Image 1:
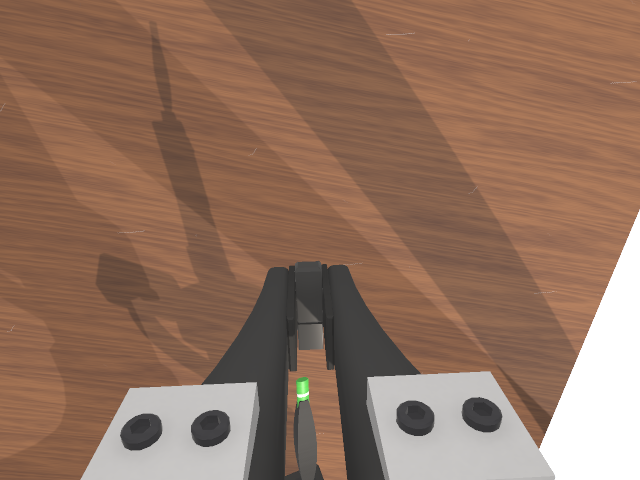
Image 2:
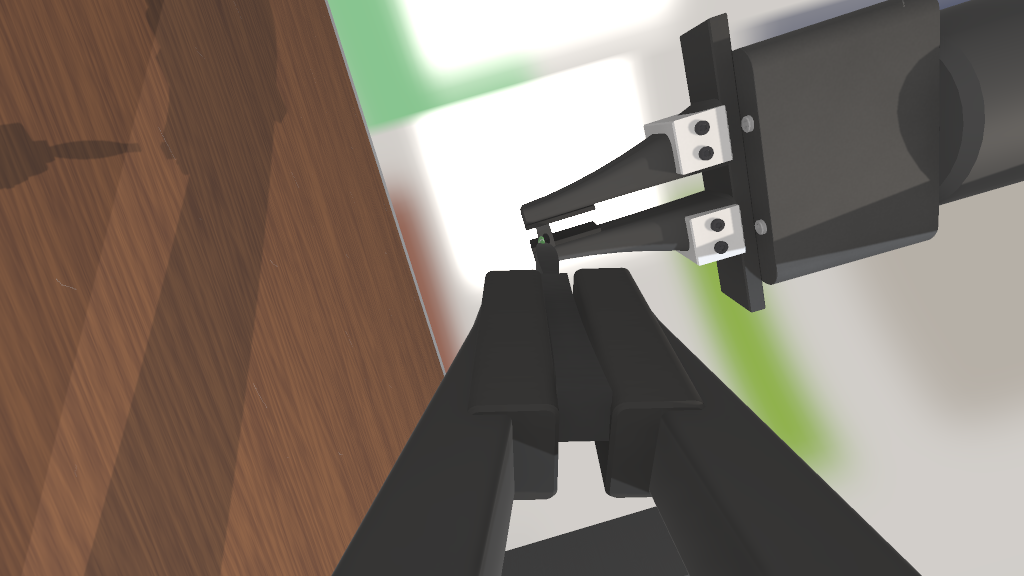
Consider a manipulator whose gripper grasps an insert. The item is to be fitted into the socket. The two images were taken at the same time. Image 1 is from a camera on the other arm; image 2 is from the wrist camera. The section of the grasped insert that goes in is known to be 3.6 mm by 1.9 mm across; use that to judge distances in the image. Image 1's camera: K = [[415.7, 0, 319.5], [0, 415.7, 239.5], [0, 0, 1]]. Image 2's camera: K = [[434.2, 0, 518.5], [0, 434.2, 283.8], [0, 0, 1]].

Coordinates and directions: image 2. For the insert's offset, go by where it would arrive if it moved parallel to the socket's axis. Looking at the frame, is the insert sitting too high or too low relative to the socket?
Too high
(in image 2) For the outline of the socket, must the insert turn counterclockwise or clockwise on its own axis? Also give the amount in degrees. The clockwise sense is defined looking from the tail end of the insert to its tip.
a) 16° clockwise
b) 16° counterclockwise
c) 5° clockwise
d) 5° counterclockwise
b
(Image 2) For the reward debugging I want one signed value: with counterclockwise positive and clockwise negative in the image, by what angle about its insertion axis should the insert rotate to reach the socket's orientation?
16°
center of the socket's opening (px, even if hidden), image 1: (310, 343)
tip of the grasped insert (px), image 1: (302, 379)
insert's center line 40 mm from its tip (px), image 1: (306, 476)
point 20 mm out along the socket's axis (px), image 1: (313, 400)
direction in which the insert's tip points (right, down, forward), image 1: [-0.02, -0.92, -0.40]
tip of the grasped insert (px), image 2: (541, 241)
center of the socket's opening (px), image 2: (546, 239)
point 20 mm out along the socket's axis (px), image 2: (550, 254)
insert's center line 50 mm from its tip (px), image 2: (555, 298)
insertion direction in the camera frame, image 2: [-0.01, -0.32, 0.95]
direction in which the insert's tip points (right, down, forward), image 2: [-0.01, -0.32, 0.95]
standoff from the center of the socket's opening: 13.7 mm
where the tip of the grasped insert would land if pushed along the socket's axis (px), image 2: (538, 232)
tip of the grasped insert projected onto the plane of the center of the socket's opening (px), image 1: (300, 340)
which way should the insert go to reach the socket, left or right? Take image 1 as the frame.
right
